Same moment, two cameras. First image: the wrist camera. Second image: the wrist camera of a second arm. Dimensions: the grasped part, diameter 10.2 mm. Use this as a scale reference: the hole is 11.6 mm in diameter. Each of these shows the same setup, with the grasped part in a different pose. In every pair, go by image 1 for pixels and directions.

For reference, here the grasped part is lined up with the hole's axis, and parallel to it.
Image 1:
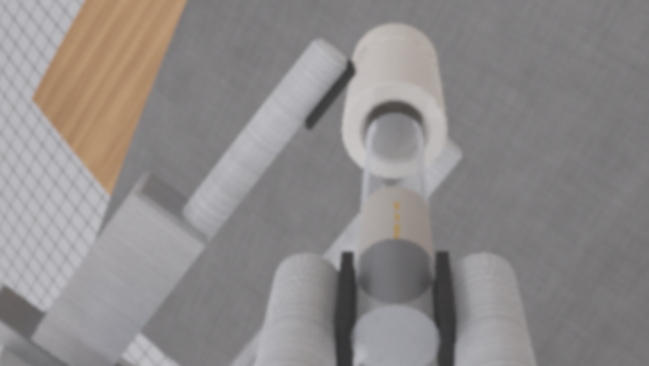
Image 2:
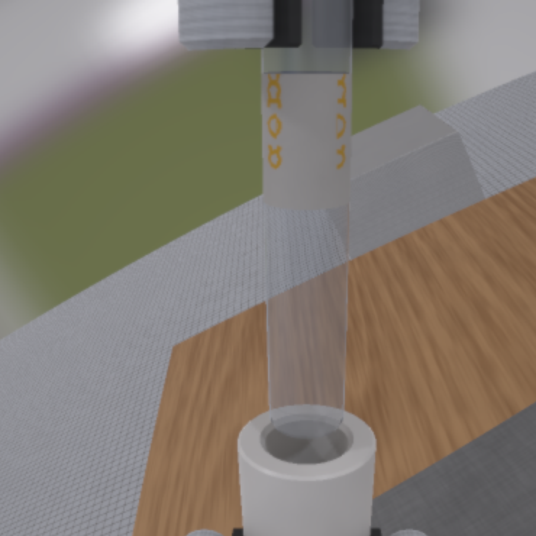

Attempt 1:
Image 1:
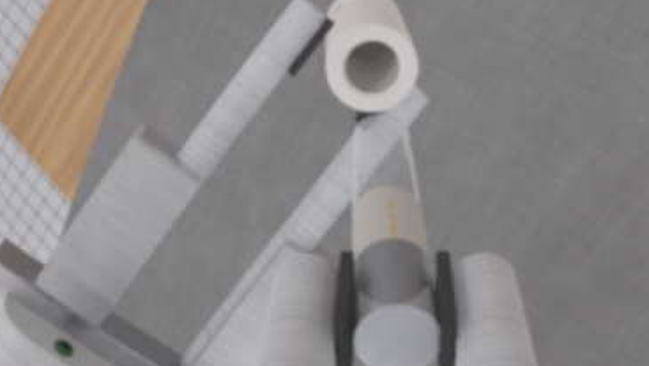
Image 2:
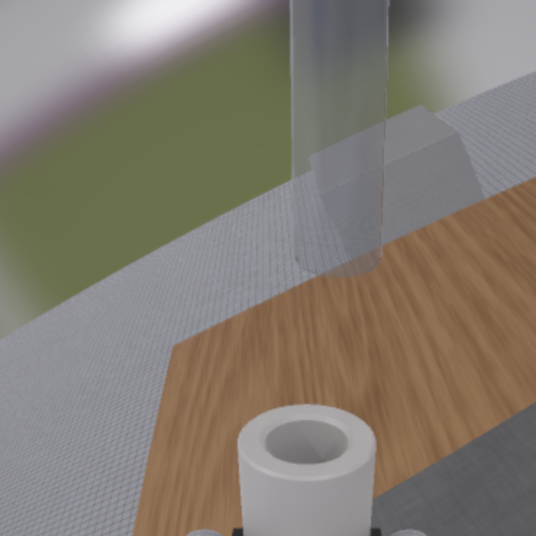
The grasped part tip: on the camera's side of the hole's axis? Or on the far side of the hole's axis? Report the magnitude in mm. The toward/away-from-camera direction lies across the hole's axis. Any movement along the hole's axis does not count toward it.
Far side, 5 mm
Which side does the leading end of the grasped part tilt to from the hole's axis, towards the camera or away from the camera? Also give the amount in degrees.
Towards, 2°
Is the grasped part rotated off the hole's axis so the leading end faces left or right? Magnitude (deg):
Right, 2°
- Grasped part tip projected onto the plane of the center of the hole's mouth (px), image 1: [372, 93]
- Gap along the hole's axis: 27 mm

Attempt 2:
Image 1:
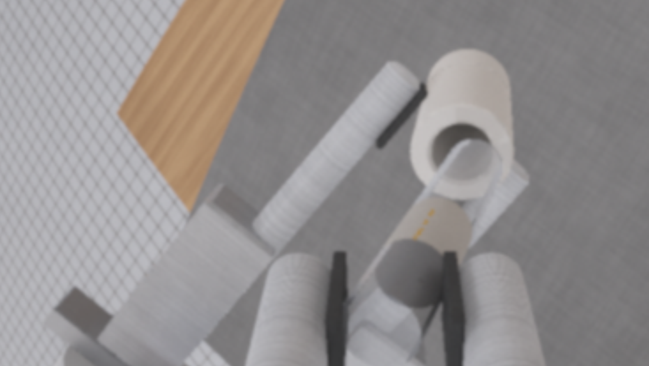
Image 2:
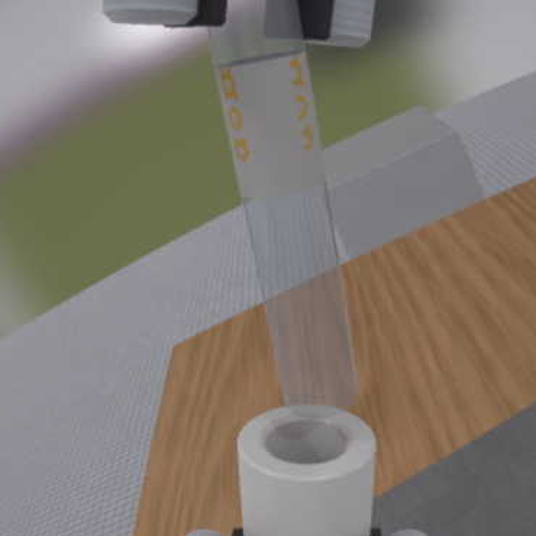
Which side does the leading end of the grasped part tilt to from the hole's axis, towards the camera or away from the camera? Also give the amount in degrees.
Away, 3°
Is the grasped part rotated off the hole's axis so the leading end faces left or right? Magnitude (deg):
Right, 10°
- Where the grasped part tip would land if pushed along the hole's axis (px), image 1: [476, 154]
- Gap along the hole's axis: 5 mm

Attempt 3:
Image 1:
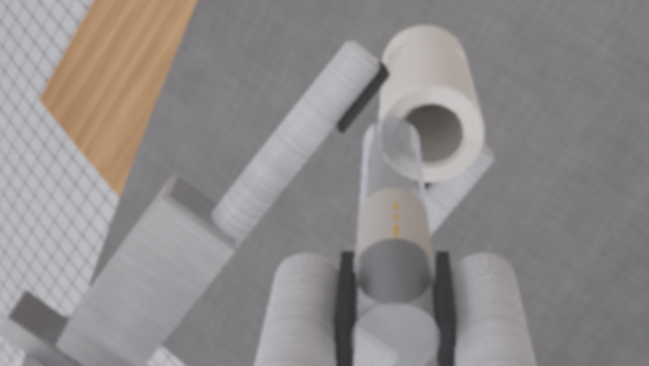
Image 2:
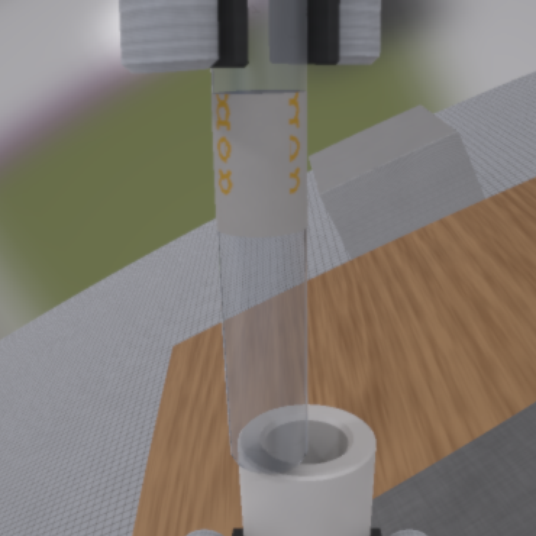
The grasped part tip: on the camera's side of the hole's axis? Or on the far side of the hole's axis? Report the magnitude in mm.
Far side, 1 mm
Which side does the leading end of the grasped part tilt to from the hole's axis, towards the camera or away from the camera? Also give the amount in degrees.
Away, 1°
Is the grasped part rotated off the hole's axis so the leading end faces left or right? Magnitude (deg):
Left, 1°
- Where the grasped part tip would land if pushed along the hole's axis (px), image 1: [391, 140]
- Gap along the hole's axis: 1 mm

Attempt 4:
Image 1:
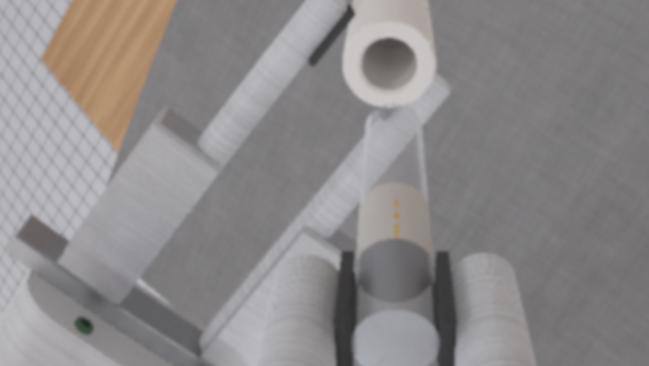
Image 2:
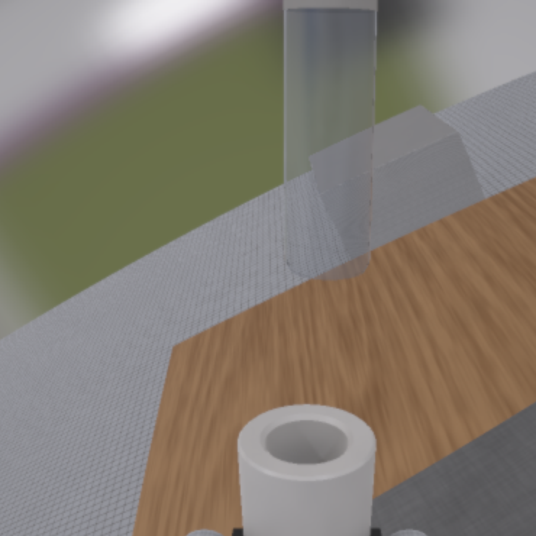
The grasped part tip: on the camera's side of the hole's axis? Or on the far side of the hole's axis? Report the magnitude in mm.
Far side, 3 mm
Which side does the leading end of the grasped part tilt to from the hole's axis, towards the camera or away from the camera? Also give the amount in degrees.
0°
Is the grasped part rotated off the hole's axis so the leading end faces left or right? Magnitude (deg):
0°
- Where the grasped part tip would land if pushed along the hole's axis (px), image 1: [393, 77]
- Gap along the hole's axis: 25 mm
